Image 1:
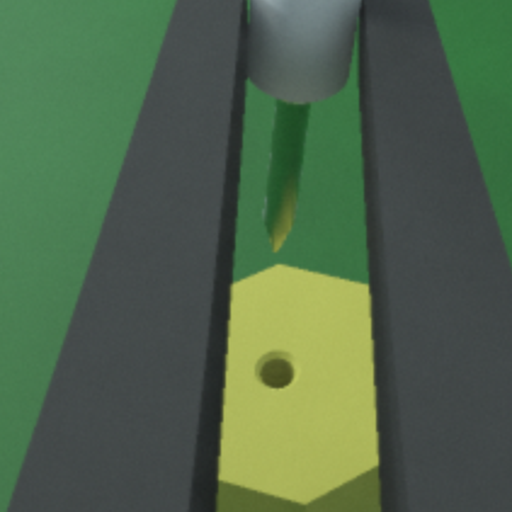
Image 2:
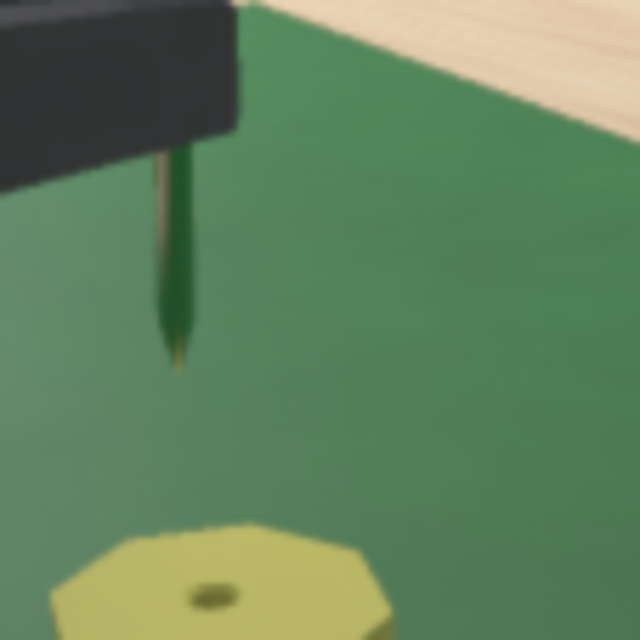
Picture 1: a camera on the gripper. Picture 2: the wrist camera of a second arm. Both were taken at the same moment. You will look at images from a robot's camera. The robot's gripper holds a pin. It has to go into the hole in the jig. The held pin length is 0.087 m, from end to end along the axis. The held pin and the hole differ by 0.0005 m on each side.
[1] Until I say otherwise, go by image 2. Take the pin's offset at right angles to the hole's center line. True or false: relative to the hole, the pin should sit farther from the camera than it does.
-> True

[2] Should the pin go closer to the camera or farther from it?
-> Farther

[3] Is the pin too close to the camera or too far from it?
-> Too close

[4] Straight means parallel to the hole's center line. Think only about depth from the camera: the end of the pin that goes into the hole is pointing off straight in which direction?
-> Away from the camera

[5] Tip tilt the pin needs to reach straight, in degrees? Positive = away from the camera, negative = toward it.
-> -5°

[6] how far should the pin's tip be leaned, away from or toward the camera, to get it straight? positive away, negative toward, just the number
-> -5°

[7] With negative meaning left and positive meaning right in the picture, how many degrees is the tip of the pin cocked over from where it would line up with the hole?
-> -2°

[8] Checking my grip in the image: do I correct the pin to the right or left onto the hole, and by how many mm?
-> Right, 2.3 mm
